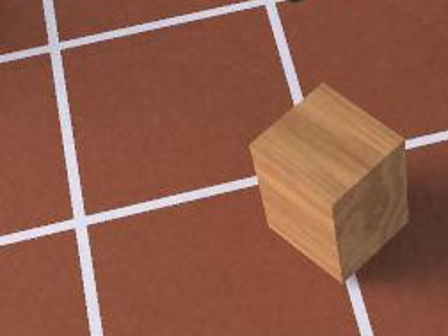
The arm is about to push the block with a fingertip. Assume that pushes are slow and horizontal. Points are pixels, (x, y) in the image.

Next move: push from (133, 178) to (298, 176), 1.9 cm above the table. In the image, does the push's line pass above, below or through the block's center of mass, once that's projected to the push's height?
Through it

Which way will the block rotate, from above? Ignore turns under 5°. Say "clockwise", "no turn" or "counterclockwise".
no turn
